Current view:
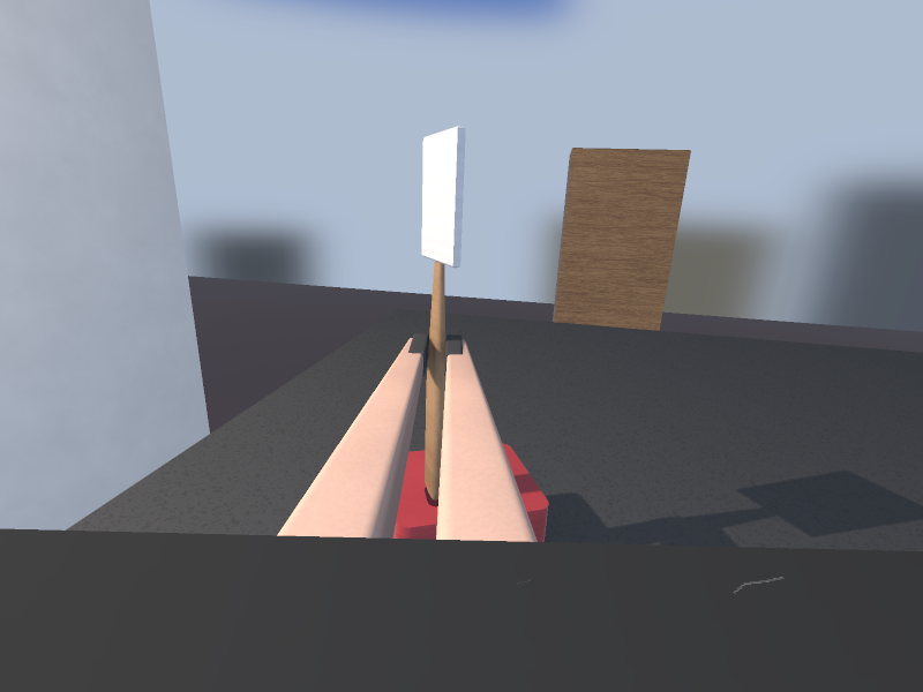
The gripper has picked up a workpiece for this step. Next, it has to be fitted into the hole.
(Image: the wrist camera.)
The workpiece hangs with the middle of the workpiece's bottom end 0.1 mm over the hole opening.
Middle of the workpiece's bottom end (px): (433, 494)
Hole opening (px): (435, 495)
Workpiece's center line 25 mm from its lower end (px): (435, 438)
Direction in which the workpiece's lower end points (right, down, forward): [-0.04, 0.95, 0.30]
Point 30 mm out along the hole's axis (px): (437, 427)
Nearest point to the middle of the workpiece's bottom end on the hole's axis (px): (435, 494)
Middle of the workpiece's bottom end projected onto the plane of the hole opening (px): (433, 494)
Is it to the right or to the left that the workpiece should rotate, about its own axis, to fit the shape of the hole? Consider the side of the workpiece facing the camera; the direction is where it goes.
Left
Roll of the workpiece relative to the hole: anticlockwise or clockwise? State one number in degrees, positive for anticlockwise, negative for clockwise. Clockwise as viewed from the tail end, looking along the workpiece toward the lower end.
9
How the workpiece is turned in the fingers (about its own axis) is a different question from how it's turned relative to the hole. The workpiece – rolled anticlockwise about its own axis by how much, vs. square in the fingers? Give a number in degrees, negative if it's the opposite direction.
23
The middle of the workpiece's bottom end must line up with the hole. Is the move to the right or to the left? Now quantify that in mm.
0.8 mm right
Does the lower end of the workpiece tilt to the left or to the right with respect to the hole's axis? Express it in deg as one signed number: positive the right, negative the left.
0
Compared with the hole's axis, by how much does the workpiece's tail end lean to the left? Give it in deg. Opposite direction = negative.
0
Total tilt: 0°
